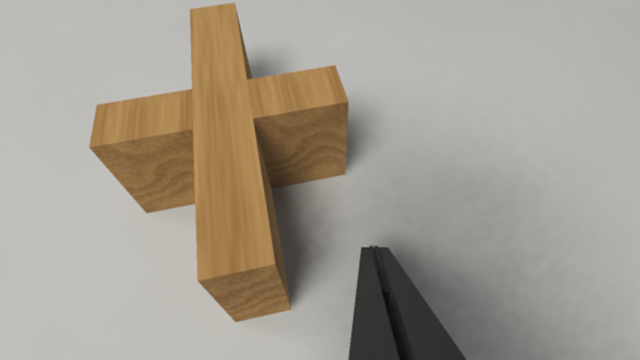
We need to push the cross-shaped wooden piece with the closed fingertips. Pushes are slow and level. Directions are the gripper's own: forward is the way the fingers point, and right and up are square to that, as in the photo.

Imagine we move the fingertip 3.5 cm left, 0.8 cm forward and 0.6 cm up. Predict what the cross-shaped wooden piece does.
It slides, and turns clockwise by about 20° (seen from above).

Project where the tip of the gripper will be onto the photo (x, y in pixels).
(238, 228)

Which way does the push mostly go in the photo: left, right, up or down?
left

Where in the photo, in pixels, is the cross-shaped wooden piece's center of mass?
(235, 143)

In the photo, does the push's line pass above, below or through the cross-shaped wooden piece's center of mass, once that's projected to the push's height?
Below it
